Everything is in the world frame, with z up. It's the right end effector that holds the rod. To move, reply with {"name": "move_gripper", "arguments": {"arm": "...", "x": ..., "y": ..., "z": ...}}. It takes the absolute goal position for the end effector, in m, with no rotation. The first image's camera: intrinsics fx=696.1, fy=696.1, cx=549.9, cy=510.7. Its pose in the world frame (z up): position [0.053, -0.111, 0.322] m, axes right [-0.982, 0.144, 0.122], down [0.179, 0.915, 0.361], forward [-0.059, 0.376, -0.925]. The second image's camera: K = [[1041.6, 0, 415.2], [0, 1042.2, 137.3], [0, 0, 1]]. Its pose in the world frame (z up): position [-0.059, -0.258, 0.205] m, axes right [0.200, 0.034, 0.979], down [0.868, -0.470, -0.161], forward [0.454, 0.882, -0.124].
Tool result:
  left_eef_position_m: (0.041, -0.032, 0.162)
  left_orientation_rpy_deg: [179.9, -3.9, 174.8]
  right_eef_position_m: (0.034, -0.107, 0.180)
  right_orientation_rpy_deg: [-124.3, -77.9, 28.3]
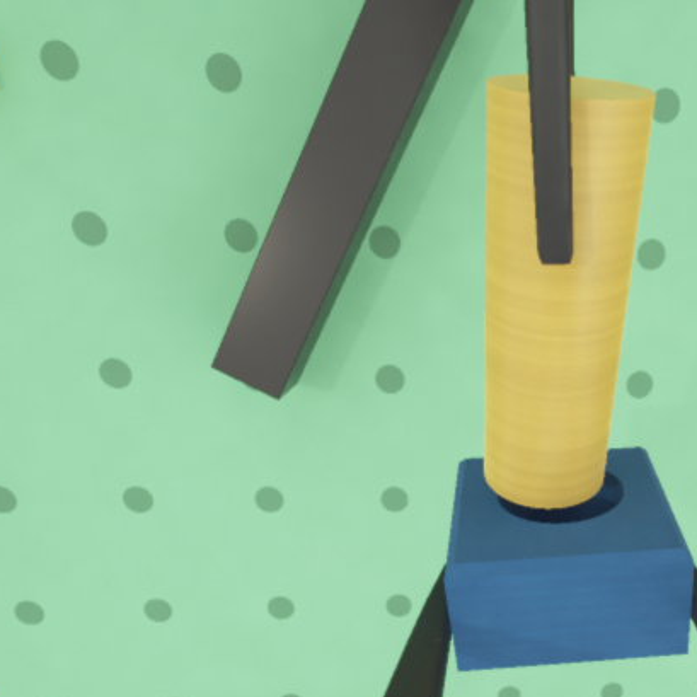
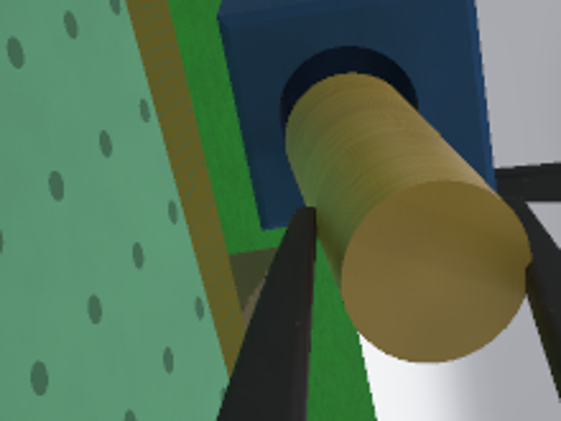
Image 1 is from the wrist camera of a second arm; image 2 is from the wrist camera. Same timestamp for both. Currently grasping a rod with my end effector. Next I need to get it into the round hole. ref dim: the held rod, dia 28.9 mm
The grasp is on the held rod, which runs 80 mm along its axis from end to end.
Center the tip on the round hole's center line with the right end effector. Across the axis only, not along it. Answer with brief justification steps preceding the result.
Now at (0.034, -0.107, 0.180)
Move by (-0.004, 0.000, 0.001)
x: 0.034 - 0.004 = 0.030
y: -0.107 + 0.000 = -0.107
z: 0.180 + 0.001 = 0.181
Answer: {"name": "move_gripper", "arguments": {"arm": "right", "x": 0.030, "y": -0.107, "z": 0.181}}
